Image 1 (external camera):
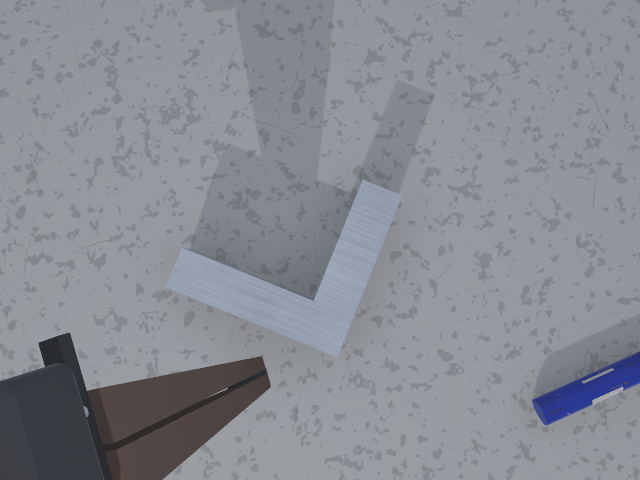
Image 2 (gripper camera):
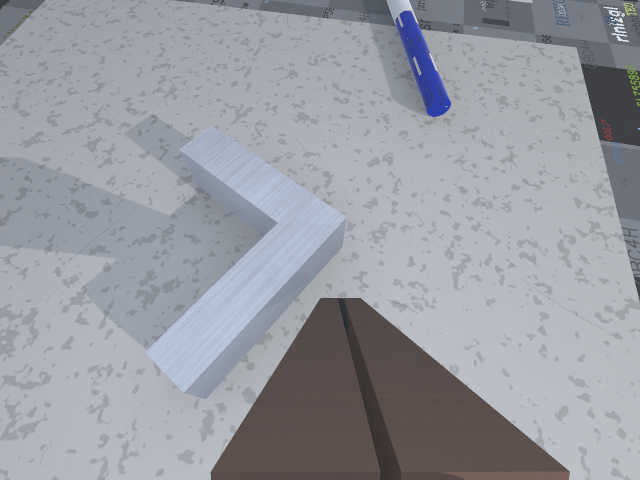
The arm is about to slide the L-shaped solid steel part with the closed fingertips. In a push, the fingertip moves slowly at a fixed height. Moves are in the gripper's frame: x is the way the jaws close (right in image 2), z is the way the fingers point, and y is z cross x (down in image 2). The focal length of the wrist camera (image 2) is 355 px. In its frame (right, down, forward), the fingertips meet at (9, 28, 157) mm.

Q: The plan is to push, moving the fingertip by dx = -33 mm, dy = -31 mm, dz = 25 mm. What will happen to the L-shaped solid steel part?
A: It slides, and turns counterclockwise by about 10° (seen from above).

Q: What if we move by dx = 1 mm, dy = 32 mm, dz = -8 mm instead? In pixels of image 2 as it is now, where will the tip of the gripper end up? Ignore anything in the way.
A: (342, 381)

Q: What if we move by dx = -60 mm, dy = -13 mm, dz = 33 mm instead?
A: (222, 258)

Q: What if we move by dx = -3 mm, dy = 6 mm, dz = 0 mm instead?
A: (334, 317)

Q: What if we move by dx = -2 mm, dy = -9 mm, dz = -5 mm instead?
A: (335, 288)

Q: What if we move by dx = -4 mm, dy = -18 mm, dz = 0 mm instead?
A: (331, 265)

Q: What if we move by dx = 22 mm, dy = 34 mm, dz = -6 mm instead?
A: (389, 382)

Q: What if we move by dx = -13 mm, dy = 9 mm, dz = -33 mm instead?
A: (309, 361)

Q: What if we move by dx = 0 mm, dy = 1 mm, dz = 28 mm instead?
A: (337, 286)
